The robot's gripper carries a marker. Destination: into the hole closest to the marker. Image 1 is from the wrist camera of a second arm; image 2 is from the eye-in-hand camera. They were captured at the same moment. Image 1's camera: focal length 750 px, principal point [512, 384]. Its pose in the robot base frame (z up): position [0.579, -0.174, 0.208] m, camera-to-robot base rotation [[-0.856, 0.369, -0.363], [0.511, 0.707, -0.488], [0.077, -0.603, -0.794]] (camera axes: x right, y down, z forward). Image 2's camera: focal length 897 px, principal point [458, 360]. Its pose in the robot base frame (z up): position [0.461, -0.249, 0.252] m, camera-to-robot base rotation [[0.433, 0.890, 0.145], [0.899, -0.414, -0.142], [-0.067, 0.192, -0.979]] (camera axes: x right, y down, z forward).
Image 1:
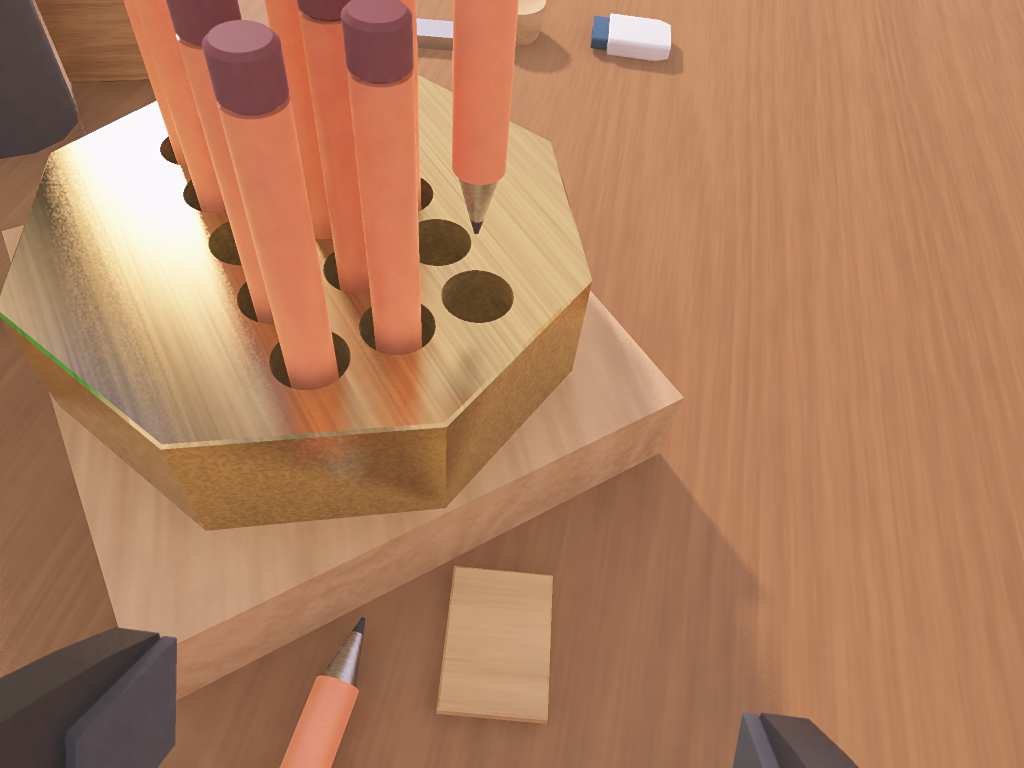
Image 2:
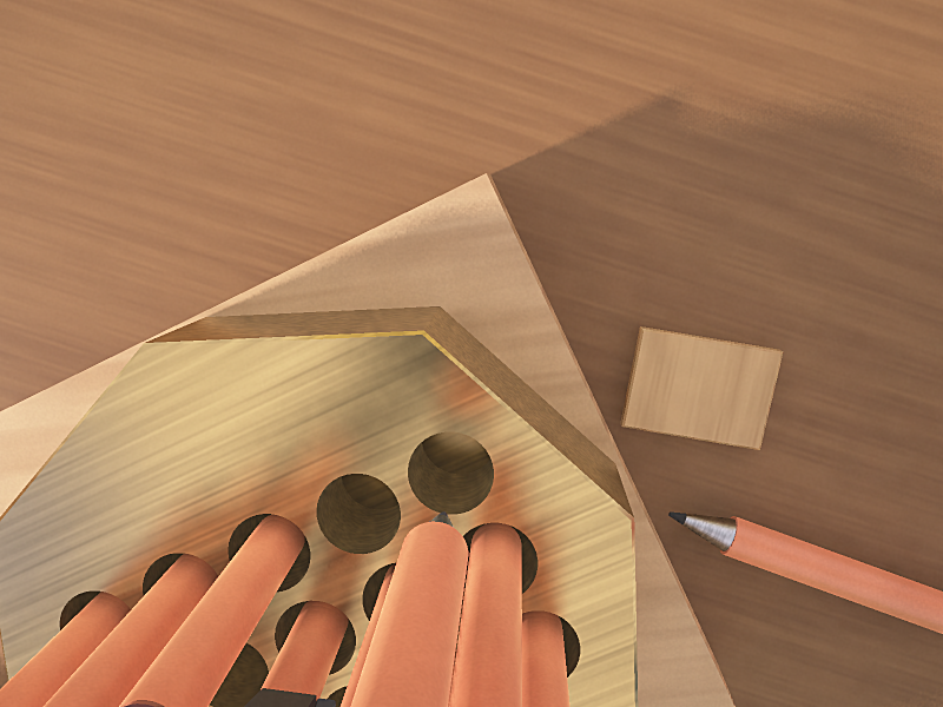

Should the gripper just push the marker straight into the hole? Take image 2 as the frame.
Yes. It's lined up and straight, so guide it straight in.
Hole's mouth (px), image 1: [477, 295]
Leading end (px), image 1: [476, 232]
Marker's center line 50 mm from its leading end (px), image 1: [485, 16]
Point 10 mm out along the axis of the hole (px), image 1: [479, 267]
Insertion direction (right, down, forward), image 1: [-0.08, 0.60, 0.79]
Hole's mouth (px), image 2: [450, 473]
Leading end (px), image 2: [443, 514]
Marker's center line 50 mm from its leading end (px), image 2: [412, 650]
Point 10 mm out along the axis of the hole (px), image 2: [446, 489]
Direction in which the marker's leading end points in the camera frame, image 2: [0.07, -0.20, 0.98]
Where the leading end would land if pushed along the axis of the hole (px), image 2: [451, 478]
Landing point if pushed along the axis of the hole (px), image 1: [473, 296]
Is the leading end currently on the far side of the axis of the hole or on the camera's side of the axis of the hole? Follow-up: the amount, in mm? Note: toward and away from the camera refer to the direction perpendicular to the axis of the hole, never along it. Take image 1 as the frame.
0 mm
